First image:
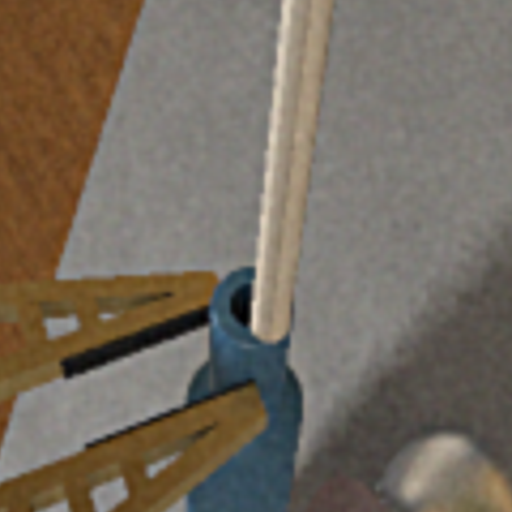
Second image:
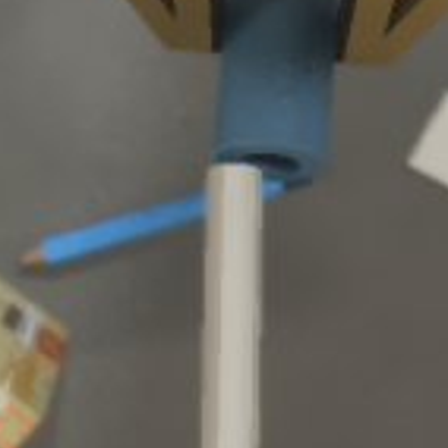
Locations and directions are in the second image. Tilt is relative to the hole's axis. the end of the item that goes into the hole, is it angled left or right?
left

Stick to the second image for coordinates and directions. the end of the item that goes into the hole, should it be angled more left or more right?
right

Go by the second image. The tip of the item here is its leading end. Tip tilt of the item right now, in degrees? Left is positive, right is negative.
+3°

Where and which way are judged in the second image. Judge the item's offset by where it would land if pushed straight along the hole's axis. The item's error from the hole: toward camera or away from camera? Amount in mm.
Away from camera, 1.3 mm.

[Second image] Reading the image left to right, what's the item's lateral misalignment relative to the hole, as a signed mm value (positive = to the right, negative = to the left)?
-3.3 mm

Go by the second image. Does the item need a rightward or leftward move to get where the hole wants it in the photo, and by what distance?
Rightward, 3.3 mm

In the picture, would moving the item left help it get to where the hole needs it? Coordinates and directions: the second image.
No
